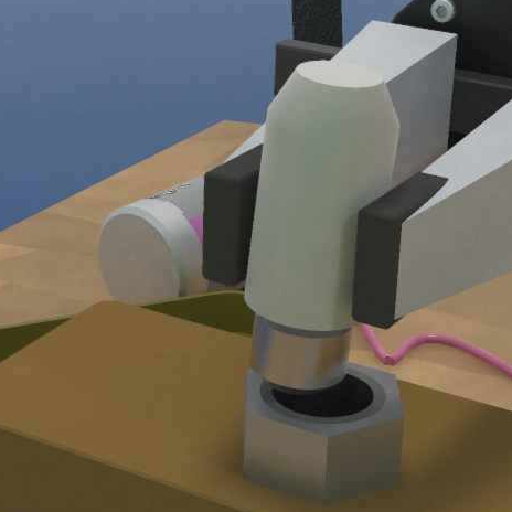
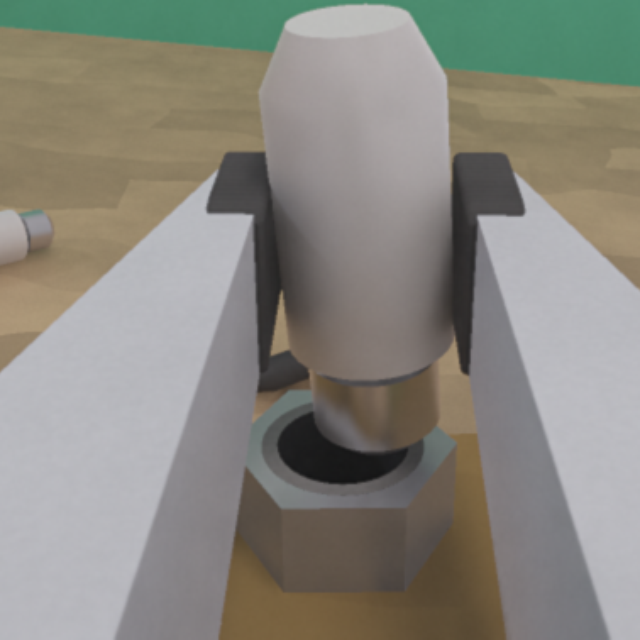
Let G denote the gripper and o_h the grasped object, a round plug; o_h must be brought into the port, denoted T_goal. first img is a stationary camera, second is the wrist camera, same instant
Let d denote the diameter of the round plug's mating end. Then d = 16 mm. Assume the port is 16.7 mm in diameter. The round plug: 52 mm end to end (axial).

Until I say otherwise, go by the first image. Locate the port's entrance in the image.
(322, 392)
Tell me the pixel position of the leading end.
(295, 378)
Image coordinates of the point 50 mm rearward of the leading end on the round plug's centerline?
(337, 88)
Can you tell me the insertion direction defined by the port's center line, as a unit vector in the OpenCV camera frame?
[0.00, 0.91, 0.41]
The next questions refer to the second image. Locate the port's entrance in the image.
(342, 443)
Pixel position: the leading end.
(378, 427)
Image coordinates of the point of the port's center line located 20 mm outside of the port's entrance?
(342, 304)
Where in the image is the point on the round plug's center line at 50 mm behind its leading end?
(349, 42)
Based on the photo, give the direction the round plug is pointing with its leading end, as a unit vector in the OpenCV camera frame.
[0.08, 0.90, 0.44]
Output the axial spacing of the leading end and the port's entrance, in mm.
1.8 mm
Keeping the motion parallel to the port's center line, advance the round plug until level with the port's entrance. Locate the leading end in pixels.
(378, 438)
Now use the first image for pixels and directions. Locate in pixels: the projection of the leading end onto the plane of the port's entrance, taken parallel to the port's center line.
(295, 388)
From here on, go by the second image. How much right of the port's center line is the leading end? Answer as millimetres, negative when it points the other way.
4.6
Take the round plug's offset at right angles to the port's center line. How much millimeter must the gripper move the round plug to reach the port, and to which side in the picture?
4.6 mm to the left
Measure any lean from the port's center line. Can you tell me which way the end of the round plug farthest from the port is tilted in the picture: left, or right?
Left
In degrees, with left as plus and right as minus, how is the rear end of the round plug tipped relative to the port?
+4°
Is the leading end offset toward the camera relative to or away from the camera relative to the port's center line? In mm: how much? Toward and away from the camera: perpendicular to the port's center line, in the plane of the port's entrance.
Away, 1.1 mm
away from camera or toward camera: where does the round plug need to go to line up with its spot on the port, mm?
toward camera, 1.1 mm
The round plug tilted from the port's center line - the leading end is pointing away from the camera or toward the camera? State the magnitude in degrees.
Away, 2°
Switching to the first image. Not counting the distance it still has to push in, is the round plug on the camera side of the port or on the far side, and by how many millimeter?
On the far side, 1.1 mm.
